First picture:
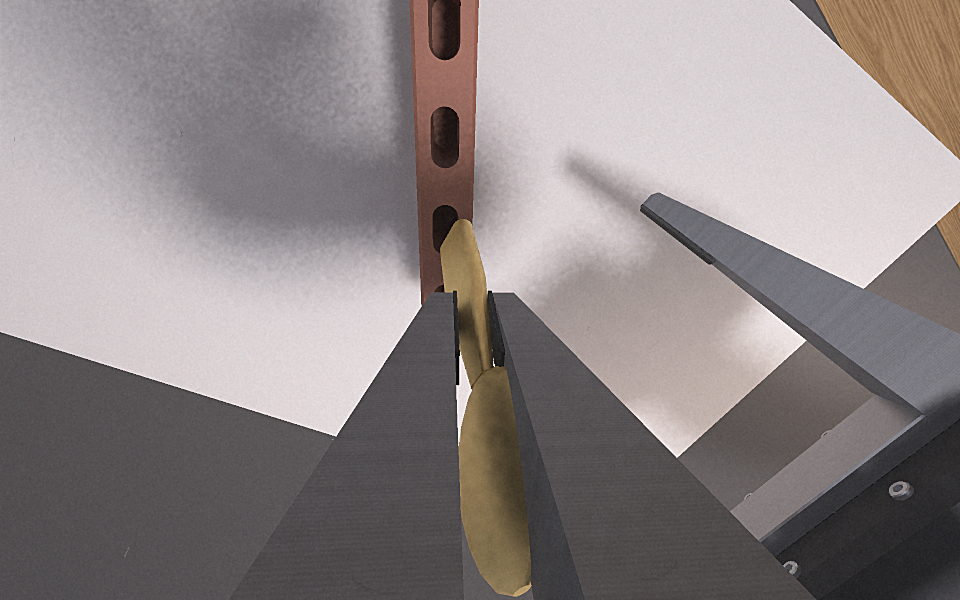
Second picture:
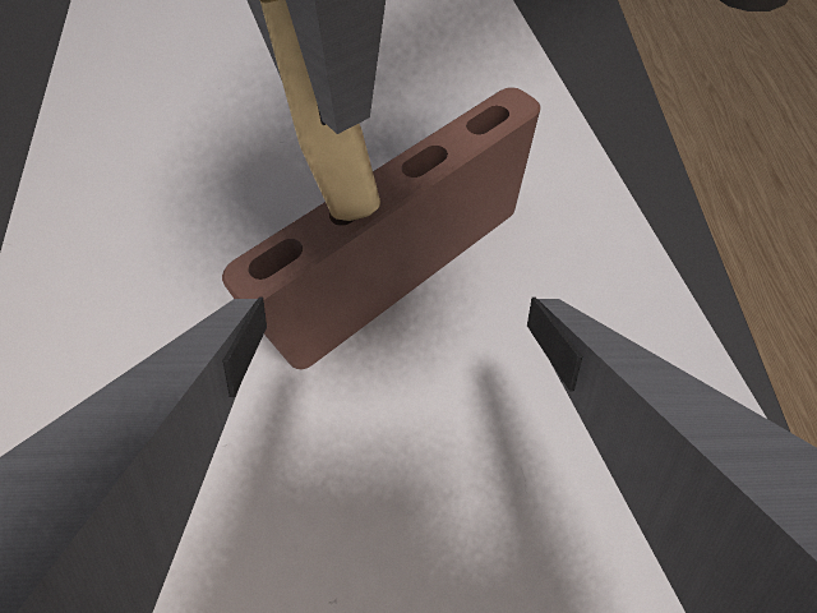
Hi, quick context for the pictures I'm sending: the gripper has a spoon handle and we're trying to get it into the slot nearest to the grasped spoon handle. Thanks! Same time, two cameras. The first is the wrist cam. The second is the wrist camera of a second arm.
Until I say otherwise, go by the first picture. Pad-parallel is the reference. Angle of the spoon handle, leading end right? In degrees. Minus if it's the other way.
-4
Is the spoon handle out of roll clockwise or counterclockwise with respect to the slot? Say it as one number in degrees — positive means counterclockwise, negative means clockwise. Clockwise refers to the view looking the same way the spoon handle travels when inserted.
-28
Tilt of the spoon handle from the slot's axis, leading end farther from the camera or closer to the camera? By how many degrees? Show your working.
Leading end at x=455, y=233
50 mm back along its center line: x=471, y=322
If it were straight, that would be at x=458, y=305
The difference has a component of 18.0 px farther from the camera
At about 3.32 px/mm, that's 18.0 / 3.32 = 5.4 mm
Its back end leans asin(5.4 / 50) = 6° that way, so its leading end points closer to the camera
So: closer, 6°
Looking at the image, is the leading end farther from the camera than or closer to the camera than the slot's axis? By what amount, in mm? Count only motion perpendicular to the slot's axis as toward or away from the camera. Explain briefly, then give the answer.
The first picture: leading end at x=455, y=233, slot at x=445, y=230
The second picture: leading end at x=357, y=213, slot at x=354, y=207
Let g be the gap along the axis, d the offset away from the first picture's camera, and s the offset to the right in the first picture
s ≈ 3.4 mm
In the first picture it looks 1.1 mm out along the axis: 0.35 g + 0.94 d - 0.03 s = 1.1
In the second picture it looks -2.2 mm out along the axis: 0.67 g - 0.34 d - 0.67 s = -2.2
Solving: g = 0.6 mm, d = 1.0 mm
So: farther, 1.0 mm
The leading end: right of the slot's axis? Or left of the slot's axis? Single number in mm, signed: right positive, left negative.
3.4
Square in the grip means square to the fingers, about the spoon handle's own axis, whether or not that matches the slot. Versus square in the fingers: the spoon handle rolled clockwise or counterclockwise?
clockwise
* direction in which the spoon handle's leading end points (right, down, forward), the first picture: [-0.13, -0.59, 0.80]
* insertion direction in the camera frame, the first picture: [-0.07, -0.50, 0.86]
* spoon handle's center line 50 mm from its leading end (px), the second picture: x=313, y=88
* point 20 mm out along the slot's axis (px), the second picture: x=343, y=161
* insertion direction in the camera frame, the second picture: [0.05, 0.46, 0.88]
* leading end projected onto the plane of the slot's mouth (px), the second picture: x=358, y=214
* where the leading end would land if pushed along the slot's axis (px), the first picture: x=455, y=233
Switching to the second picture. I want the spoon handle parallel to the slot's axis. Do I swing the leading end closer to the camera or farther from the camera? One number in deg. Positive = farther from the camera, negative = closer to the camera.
-6
